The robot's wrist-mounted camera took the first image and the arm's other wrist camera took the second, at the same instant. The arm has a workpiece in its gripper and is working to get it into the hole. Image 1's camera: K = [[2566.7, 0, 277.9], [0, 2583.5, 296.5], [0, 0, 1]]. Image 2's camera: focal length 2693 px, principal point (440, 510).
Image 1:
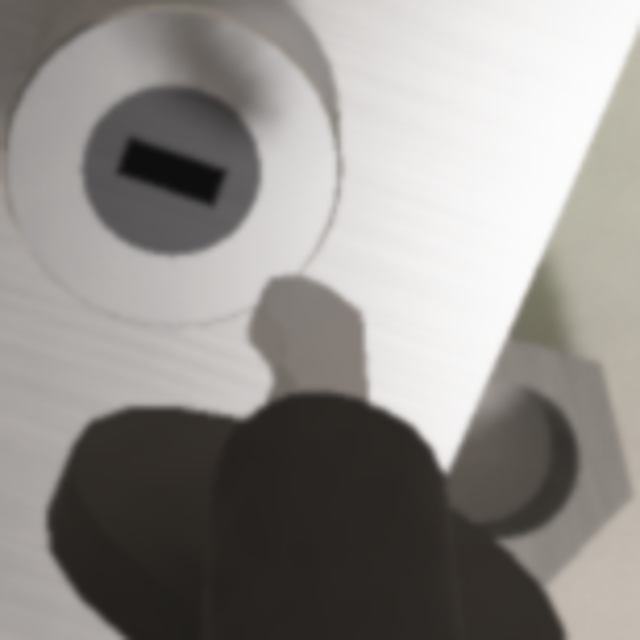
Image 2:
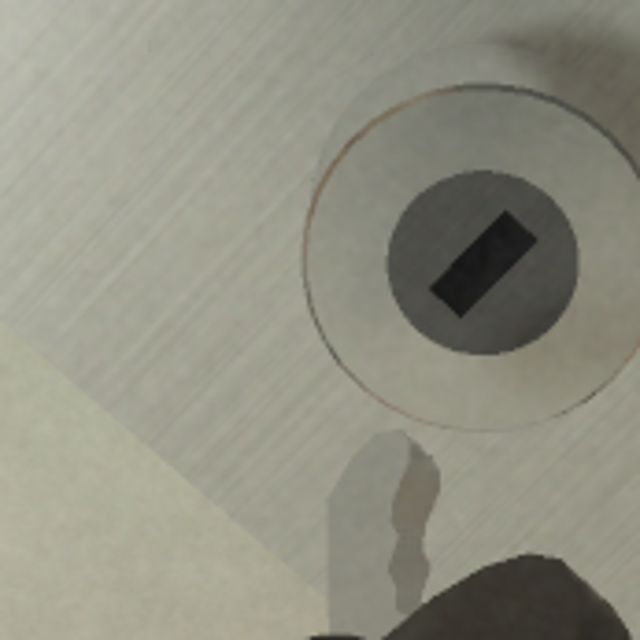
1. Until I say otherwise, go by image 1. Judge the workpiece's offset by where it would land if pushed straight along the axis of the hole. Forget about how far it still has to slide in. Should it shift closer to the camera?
Yes

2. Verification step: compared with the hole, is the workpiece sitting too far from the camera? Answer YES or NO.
YES

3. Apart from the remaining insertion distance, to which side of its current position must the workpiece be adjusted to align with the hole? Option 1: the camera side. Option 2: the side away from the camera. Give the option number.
1

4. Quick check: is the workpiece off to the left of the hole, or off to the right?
It's off to the right.

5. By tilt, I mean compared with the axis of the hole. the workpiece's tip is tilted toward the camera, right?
no
